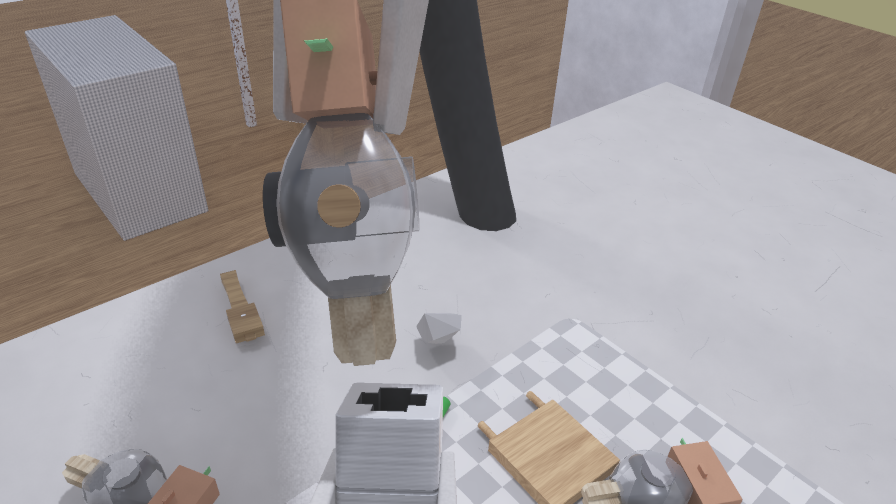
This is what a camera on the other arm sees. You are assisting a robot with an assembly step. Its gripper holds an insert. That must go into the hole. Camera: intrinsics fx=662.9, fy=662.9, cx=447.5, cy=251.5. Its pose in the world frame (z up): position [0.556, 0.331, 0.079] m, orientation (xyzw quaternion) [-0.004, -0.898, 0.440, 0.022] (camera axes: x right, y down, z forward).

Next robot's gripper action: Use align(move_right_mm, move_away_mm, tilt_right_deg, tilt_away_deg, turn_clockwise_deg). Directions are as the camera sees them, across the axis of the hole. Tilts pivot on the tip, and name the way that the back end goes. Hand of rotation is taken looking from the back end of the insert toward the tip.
align(6.6, 2.9, 6, -2, 3)
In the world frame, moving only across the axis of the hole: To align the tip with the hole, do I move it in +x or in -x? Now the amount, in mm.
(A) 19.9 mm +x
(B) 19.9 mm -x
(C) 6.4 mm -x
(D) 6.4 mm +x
C
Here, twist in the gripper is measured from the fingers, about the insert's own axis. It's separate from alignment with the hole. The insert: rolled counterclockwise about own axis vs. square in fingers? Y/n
yes
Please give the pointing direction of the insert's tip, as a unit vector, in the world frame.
[-0.11, 0.53, -0.84]
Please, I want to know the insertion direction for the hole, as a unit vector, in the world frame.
[0.00, 0.51, -0.86]
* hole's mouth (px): (392, 398)
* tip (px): (366, 358)
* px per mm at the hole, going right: 3.9
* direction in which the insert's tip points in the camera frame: [0.09, 0.99, 0.10]
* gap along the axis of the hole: 11.6 mm
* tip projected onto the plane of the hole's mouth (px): (366, 403)
